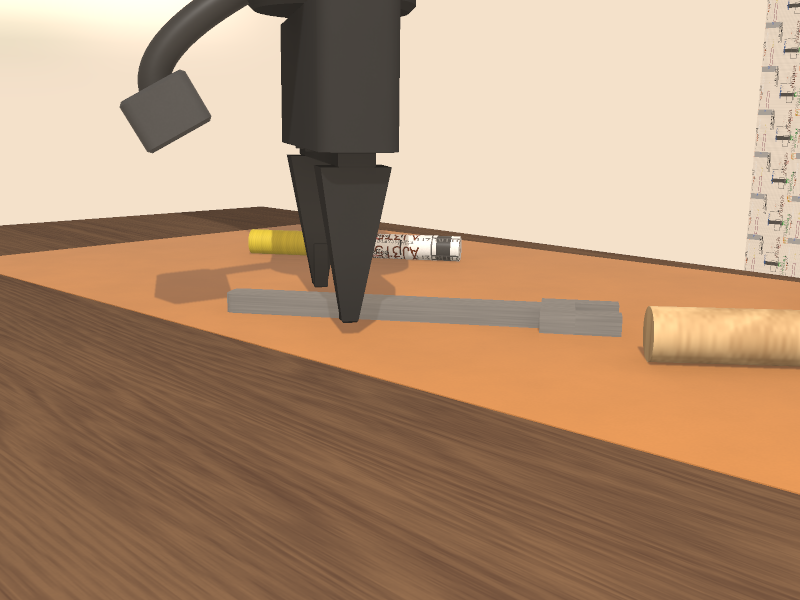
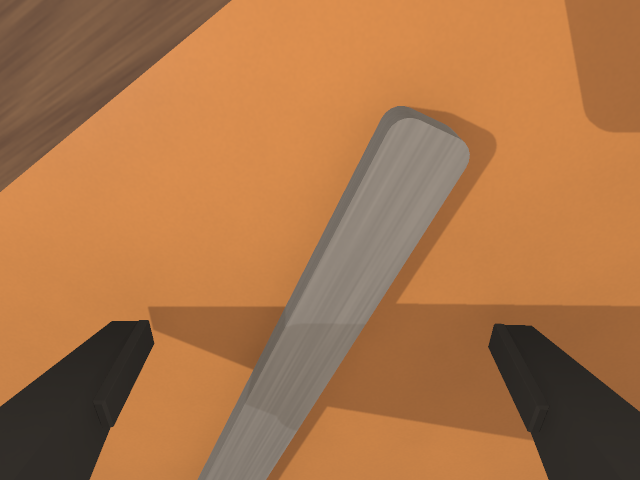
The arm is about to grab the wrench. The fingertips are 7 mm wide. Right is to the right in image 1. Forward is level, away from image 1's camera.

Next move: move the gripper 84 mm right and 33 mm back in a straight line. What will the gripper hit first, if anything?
Nothing
